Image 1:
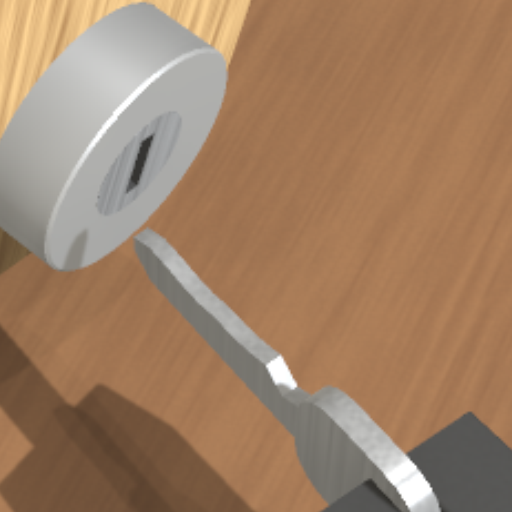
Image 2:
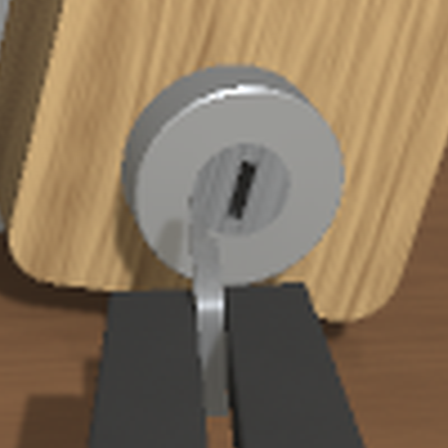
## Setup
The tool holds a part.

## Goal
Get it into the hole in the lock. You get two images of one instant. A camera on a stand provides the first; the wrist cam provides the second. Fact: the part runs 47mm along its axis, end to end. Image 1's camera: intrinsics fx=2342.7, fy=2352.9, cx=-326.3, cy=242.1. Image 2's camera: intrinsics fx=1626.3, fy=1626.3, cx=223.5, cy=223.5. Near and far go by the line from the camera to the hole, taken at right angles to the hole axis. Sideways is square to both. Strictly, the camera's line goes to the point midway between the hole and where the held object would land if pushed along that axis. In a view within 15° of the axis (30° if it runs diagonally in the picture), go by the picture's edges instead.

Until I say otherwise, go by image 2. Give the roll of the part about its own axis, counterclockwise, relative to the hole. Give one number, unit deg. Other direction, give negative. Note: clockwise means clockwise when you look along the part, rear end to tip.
17
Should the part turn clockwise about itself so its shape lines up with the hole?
Yes
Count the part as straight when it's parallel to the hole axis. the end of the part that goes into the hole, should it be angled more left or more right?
left
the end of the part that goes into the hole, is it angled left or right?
right
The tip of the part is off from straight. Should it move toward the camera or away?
toward
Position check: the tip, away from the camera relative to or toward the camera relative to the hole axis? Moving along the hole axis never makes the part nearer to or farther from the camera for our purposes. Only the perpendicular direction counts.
Toward
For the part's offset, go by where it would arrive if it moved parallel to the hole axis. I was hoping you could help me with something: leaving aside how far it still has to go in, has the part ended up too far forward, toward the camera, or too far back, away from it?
forward
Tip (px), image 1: (140, 238)
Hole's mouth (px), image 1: (139, 163)
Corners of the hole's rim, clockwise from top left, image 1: (141, 141), (154, 132), (137, 185), (124, 194)
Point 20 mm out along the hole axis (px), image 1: (275, 265)
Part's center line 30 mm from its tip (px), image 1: (316, 428)
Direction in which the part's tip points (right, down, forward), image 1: [-0.51, -0.67, 0.54]
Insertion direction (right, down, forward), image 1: [-0.67, -0.58, 0.46]
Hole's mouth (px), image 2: (241, 190)
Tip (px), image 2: (196, 204)
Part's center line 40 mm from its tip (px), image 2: (209, 335)
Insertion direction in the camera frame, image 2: [-0.25, -0.42, 0.87]
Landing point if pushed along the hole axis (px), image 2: (183, 182)
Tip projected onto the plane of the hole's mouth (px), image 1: (89, 199)
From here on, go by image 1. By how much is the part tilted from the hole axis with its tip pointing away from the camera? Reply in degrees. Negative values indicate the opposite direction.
8
